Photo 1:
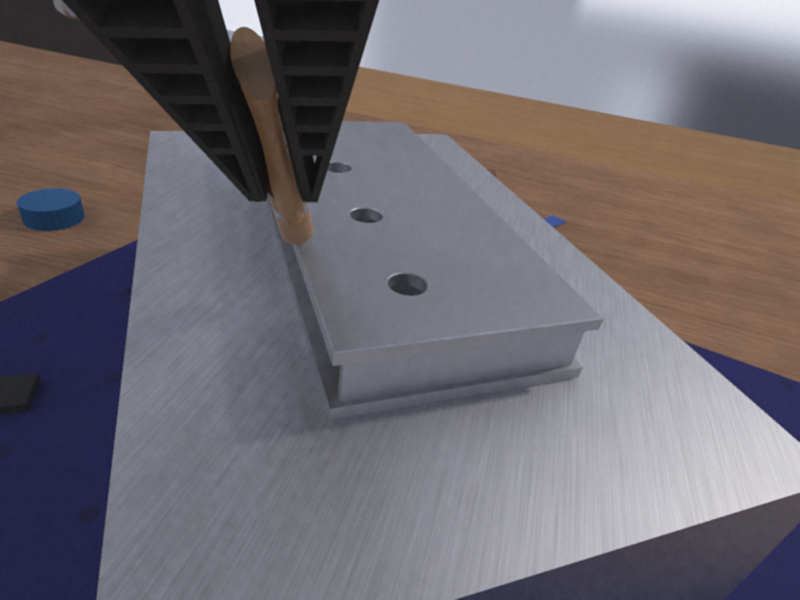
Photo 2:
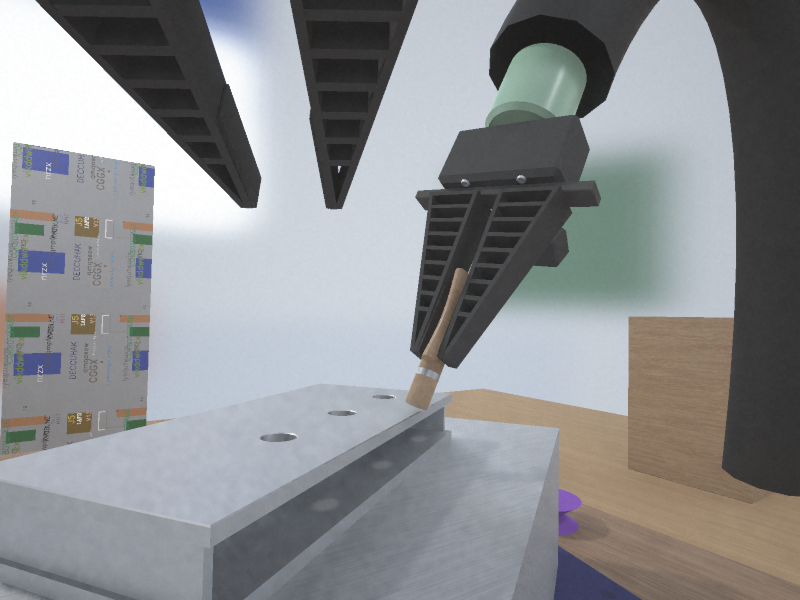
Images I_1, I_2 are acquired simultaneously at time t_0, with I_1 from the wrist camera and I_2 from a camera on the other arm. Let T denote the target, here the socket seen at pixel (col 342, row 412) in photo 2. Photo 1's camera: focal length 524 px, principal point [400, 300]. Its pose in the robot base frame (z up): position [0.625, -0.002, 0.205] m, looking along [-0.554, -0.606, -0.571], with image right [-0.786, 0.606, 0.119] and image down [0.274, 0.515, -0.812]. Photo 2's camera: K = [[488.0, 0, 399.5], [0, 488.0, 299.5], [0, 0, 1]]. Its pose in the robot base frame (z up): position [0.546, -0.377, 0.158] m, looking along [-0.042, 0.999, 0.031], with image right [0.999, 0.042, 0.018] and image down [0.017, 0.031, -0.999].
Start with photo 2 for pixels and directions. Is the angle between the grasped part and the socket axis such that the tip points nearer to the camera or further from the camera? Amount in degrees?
Nearer, 17.0°

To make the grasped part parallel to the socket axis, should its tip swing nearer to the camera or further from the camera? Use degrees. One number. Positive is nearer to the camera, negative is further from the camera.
-17.0

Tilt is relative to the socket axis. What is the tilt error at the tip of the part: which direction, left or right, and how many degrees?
Left, 21.6°

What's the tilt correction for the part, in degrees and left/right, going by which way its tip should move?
21.6° right

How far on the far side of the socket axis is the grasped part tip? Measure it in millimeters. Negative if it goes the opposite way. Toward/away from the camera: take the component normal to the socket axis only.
+3

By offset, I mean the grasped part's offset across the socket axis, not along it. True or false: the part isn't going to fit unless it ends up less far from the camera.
True

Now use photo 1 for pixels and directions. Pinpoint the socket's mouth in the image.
[366, 214]

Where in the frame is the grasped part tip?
[297, 231]

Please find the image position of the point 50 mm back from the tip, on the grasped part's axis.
[268, 121]

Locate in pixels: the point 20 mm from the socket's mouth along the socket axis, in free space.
[370, 166]

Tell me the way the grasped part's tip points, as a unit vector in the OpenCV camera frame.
[-0.02, 0.47, 0.88]

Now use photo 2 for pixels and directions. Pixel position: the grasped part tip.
[416, 405]

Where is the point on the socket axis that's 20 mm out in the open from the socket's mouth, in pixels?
[343, 369]

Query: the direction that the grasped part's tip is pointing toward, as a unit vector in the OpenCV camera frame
[-0.37, 0.87, -0.31]

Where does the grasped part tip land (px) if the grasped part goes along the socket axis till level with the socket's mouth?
[415, 412]

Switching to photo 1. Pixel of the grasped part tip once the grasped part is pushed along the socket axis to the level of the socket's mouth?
[297, 239]

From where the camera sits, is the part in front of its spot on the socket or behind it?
in front
